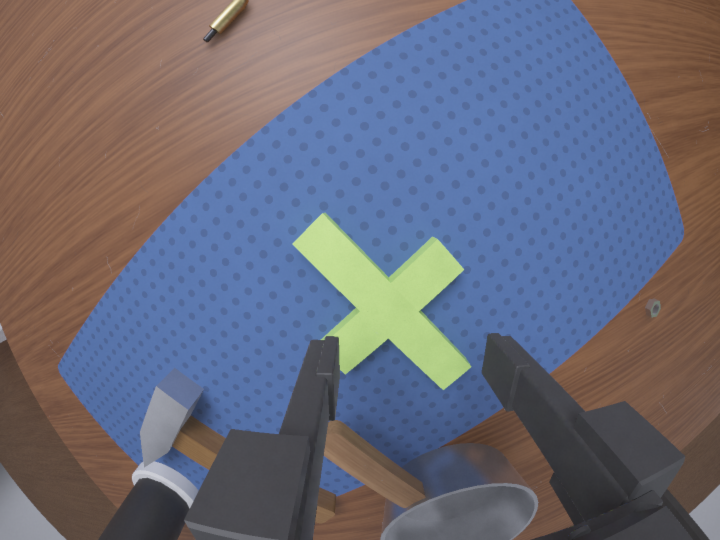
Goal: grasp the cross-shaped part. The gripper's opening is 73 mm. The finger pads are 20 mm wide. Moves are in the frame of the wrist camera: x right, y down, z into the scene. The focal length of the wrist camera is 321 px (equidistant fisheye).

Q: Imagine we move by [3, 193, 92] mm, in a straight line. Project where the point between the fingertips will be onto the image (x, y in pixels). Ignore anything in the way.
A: [390, 516]

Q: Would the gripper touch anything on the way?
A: Yes

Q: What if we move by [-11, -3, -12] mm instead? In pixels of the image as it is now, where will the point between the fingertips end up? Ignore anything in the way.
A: [395, 358]

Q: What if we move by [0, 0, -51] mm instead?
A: [439, 396]

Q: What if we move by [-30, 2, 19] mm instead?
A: [354, 352]
